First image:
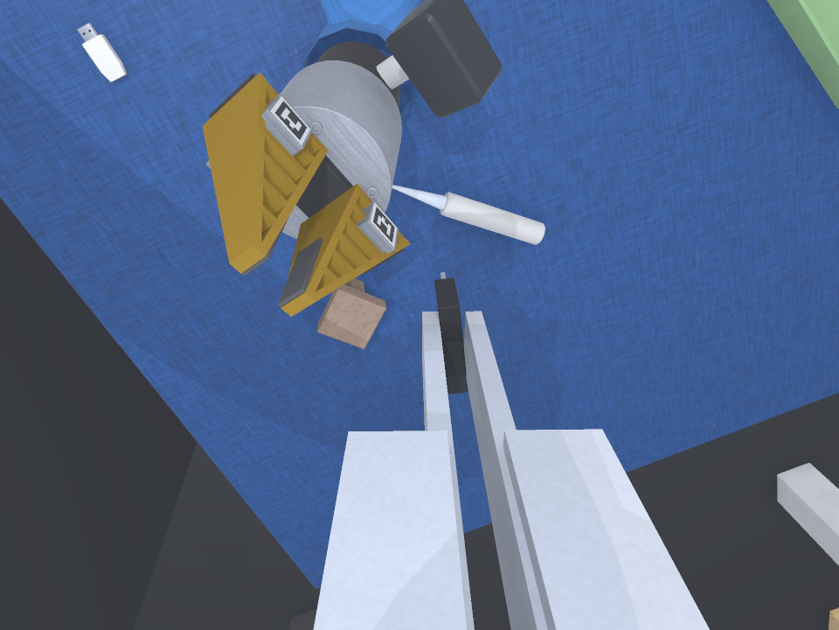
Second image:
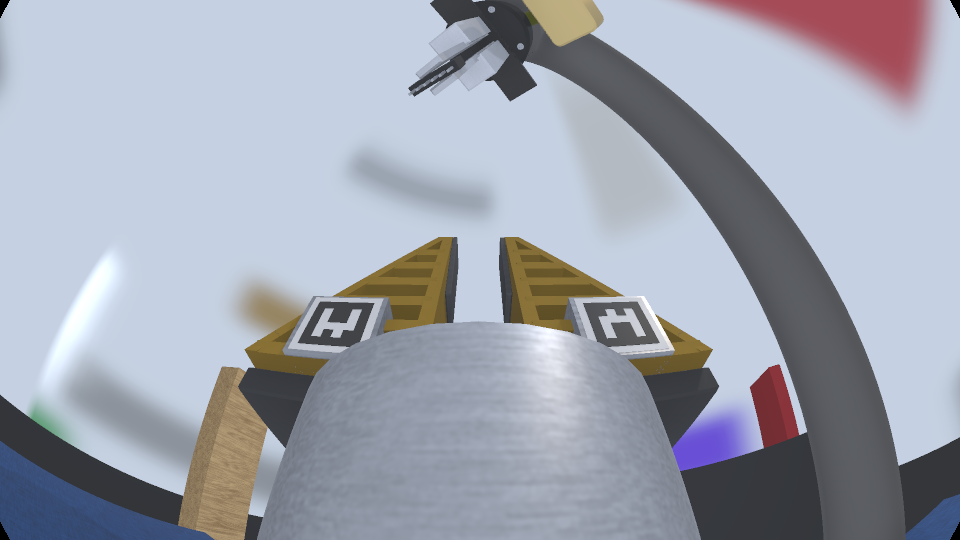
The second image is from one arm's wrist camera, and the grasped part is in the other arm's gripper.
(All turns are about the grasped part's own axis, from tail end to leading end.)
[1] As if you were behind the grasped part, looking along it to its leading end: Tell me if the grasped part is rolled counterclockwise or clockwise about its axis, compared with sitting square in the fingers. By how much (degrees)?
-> 6.9° counterclockwise
